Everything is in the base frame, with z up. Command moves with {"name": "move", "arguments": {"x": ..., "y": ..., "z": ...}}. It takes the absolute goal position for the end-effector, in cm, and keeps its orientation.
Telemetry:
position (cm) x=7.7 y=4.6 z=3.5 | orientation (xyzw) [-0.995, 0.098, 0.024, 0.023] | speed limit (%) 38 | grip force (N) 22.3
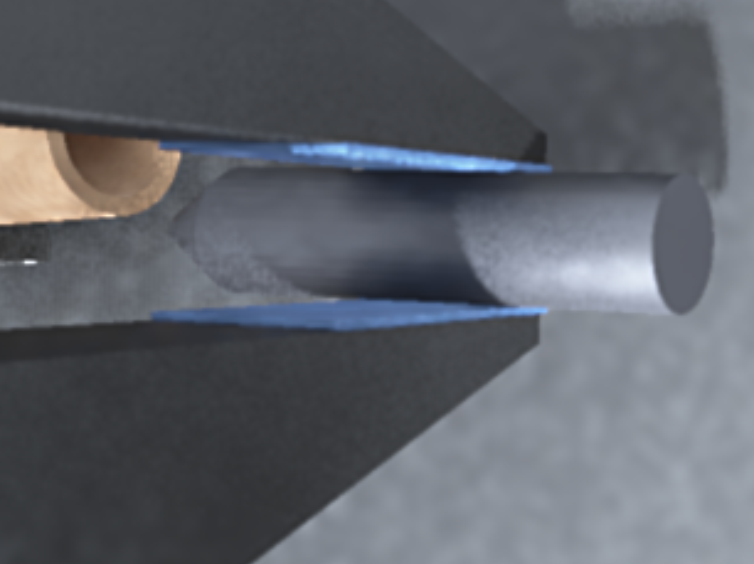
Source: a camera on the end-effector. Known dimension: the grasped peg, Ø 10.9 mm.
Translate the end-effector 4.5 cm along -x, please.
{"name": "move", "arguments": {"x": 3.2, "y": 4.6, "z": 3.5}}
